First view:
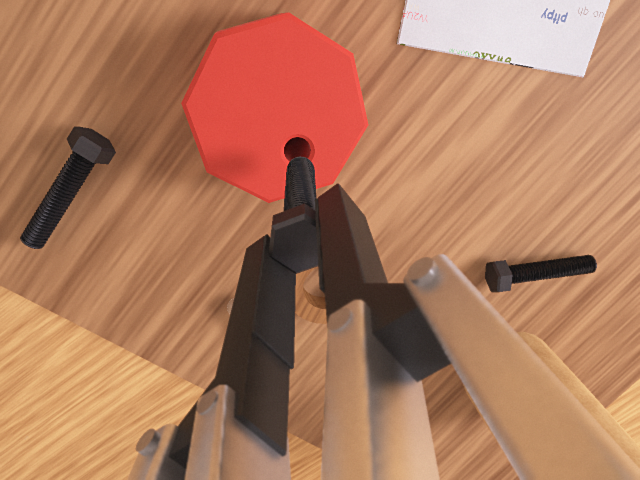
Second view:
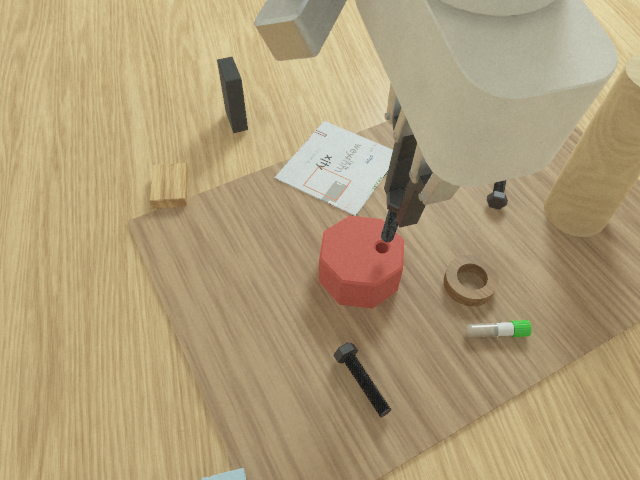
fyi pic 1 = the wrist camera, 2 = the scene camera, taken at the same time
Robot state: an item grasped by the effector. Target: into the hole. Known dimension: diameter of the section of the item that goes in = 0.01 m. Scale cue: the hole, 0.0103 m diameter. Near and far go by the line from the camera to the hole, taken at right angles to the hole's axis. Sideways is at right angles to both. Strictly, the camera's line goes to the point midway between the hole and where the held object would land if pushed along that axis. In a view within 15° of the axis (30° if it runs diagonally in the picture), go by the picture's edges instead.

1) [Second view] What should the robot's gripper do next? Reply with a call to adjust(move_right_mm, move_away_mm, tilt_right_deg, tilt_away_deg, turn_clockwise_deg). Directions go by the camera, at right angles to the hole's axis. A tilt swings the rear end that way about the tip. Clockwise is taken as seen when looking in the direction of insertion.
adjust(-2.4, 1.1, -4, 8, 0)
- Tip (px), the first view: (300, 169)
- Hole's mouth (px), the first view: (297, 151)
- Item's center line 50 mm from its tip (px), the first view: (300, 236)
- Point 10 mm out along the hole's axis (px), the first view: (300, 158)
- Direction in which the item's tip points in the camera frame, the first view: [-0.03, -0.48, 0.88]
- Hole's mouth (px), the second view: (382, 247)
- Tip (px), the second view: (387, 236)
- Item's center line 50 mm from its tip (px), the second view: (398, 201)
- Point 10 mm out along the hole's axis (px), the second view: (383, 239)
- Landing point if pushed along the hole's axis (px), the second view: (385, 248)
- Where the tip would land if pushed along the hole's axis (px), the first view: (295, 158)
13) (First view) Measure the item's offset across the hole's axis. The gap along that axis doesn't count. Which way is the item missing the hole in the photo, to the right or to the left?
It's missing it to the left.
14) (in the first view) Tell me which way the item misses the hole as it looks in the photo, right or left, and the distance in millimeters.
Left, 2 millimeters
